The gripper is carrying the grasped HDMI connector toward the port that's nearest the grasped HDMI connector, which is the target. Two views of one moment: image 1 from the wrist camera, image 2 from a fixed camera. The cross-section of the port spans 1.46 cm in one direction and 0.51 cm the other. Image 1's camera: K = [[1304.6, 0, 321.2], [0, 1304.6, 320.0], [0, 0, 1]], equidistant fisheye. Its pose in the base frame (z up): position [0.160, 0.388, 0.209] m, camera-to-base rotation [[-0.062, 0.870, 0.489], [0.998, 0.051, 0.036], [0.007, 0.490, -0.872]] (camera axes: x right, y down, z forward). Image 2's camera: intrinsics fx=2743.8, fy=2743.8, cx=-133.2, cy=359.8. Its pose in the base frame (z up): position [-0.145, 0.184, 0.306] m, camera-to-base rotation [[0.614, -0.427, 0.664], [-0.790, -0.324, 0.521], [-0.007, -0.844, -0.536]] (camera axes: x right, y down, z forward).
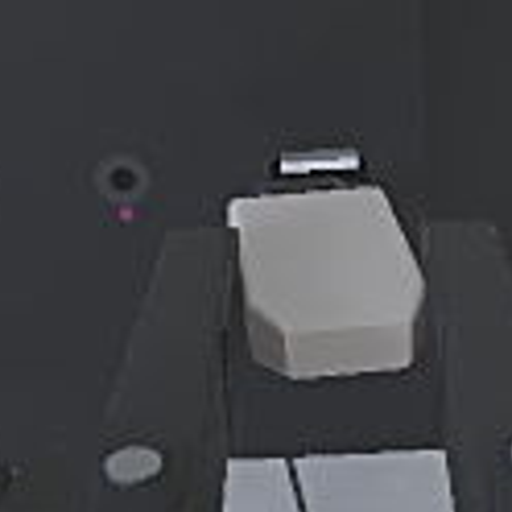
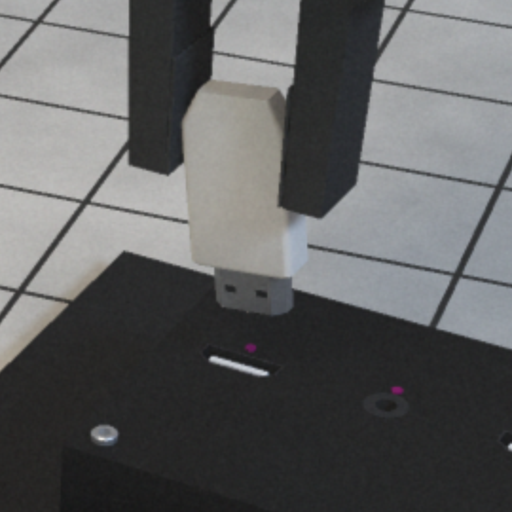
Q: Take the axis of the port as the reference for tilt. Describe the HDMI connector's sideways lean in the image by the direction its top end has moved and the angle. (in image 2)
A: Left, 7.3°
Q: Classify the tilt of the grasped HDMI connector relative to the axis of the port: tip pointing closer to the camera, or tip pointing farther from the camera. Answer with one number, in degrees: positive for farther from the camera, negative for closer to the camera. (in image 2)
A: -3.0
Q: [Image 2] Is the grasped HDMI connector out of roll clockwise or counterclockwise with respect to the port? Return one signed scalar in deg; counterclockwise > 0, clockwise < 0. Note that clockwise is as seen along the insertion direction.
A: -1.8
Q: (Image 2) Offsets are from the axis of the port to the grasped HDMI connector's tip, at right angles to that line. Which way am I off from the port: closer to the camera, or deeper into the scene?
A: Closer to the camera.
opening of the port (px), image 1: [318, 167]
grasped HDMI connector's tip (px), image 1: [298, 193]
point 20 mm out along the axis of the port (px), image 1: [319, 226]
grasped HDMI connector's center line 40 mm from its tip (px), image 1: [345, 339]
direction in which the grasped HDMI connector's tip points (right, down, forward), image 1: [-0.14, -0.48, 0.87]
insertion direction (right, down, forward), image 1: [-0.01, -0.49, 0.87]
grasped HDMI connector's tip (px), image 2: [252, 306]
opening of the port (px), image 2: [238, 362]
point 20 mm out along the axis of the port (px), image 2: [246, 268]
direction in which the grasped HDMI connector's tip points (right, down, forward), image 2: [0.12, 0.87, 0.47]
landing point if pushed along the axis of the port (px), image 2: [247, 371]
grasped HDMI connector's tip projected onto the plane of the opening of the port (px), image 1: [298, 154]
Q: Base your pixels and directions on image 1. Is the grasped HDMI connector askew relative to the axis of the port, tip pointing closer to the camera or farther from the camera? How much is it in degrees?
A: farther, 0.5°
